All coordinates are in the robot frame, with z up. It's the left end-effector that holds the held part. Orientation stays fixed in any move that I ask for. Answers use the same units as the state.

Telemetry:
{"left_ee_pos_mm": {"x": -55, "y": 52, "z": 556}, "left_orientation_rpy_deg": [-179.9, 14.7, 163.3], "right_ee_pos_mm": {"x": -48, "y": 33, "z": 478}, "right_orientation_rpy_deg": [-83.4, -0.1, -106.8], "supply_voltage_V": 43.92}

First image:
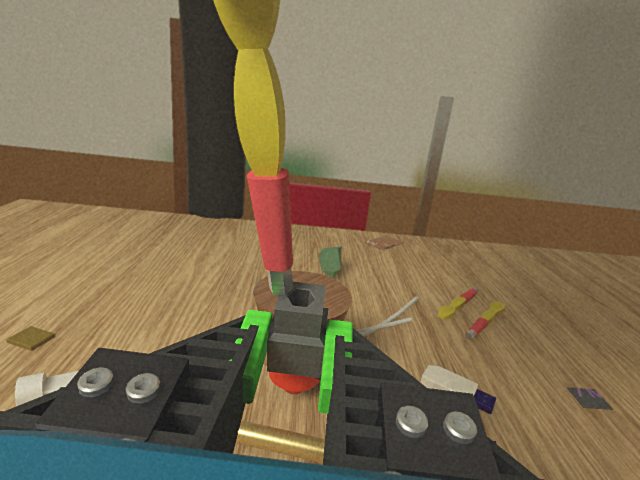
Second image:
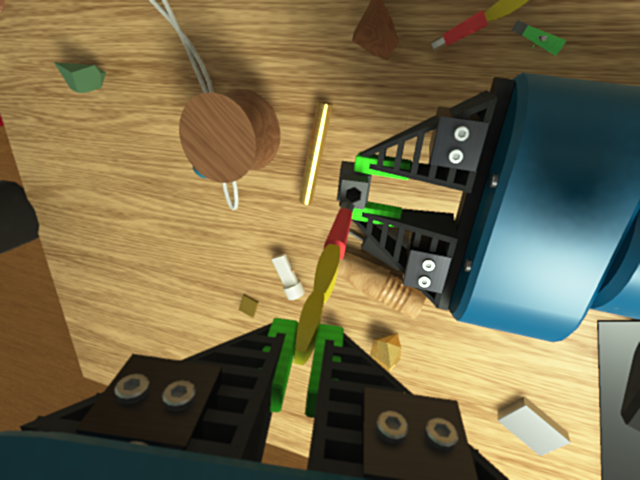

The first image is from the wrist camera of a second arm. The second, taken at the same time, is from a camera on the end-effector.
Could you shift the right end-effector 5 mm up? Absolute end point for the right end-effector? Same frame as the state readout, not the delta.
{"x": -48, "y": 33, "z": 483}
